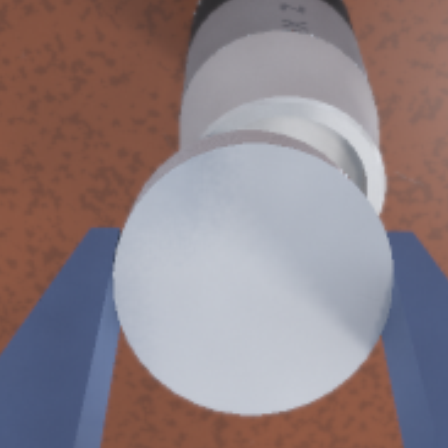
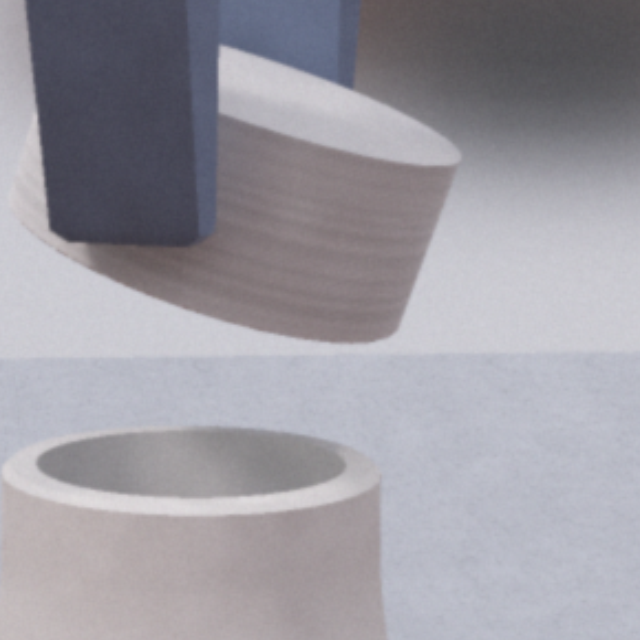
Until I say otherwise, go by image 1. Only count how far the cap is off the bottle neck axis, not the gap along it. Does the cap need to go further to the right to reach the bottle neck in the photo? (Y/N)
Y
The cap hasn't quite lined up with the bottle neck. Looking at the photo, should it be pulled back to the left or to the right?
It should be pulled back to the right.
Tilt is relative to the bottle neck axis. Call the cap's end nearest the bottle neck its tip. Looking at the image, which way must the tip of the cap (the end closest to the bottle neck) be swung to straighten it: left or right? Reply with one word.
right
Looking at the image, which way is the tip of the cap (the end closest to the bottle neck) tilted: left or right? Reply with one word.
left
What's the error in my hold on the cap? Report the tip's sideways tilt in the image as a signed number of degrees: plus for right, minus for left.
-3°
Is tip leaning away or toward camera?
away
